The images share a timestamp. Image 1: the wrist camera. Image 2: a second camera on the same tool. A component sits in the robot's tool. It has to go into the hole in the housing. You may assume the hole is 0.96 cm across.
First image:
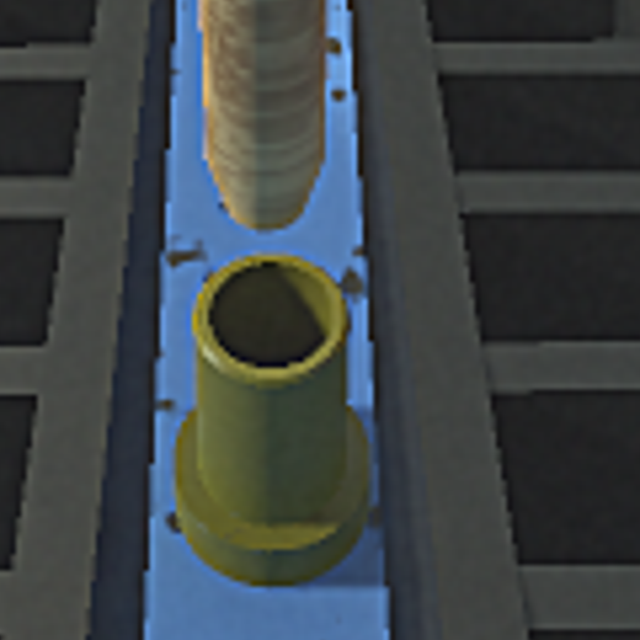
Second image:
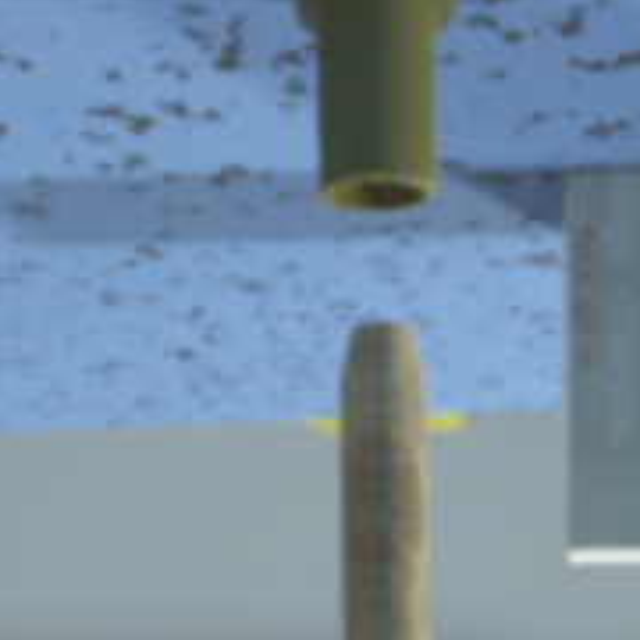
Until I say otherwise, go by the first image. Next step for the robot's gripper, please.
It's lined up and straight, so guide it straight in.
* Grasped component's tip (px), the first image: (266, 197)
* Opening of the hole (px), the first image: (271, 314)
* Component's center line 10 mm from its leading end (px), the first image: (265, 103)
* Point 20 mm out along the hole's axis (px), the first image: (269, 134)
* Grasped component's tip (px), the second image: (381, 327)
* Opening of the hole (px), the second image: (377, 196)
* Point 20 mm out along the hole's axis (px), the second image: (379, 395)
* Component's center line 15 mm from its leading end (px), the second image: (383, 475)
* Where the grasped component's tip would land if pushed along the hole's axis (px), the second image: (380, 196)
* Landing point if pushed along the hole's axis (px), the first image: (267, 312)
